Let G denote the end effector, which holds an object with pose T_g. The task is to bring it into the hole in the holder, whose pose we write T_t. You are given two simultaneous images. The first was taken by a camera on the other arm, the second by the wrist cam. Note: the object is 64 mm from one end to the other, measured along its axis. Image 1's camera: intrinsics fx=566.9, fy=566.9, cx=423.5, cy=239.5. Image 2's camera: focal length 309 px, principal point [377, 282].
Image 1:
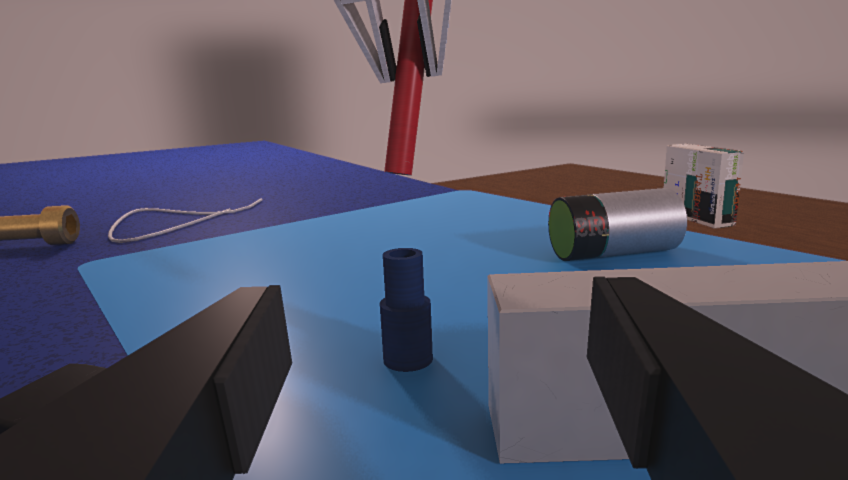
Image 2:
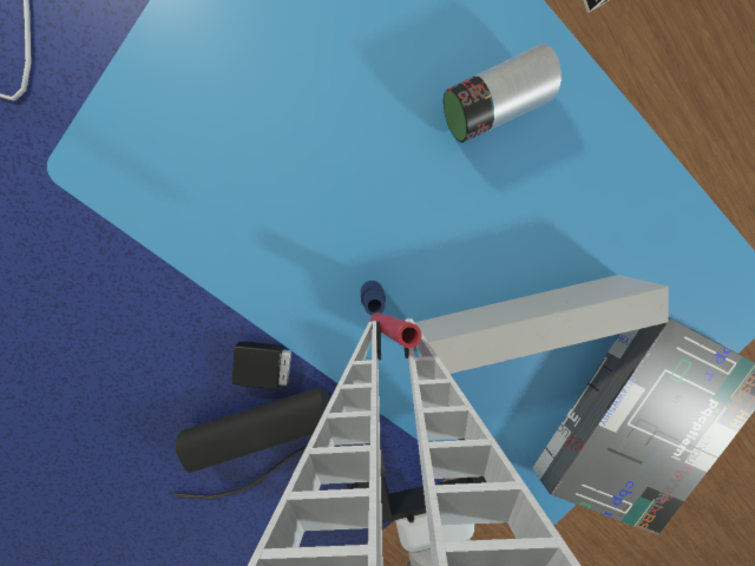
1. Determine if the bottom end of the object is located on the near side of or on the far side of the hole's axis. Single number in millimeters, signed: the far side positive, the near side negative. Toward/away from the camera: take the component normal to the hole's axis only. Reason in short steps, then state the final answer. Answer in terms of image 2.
Image 2: leading end at [377, 320], hole at [374, 306]
Image 1: leading end at [398, 173], hole at [402, 253]
Let g be the gap along the axis, d the offset away from image 2's camera, and s the offset to the right in image 2
s ≈ 0.0 mm
In image 2 it looks 8.3 mm out along the axis: 0.29 g + 0.96 d = 8.3
In image 1 it looks 25.2 mm out along the axis: 0.96 g - 0.29 d - 0.02 s = 25.2
Solving: g = 26.4 mm, d = 0.7 mm
Answer: 0.7

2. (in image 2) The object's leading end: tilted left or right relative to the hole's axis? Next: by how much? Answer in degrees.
9° left

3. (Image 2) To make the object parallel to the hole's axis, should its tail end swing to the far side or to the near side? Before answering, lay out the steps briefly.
Leading end at [377, 320]
50 mm back along its center line: [399, 331]
If it were straight, that would be at [386, 362]
The difference has a component of 26.1 px to the near side
At about 2.36 px/mm, that's 26.1 / 2.36 = 11.1 mm
Its tail end leans asin(11.1 / 50) = 13° that way, so its leading end points to the far side
Answer: far side
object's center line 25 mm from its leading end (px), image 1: [407, 93]
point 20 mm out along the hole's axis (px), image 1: [399, 193]
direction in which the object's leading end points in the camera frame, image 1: [-0.12, 0.99, 0.05]
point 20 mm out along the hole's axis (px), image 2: [376, 315]
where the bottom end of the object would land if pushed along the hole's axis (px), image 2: [374, 307]
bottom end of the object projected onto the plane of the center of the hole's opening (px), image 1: [402, 254]

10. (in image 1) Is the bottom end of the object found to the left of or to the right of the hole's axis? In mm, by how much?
0.1 mm left
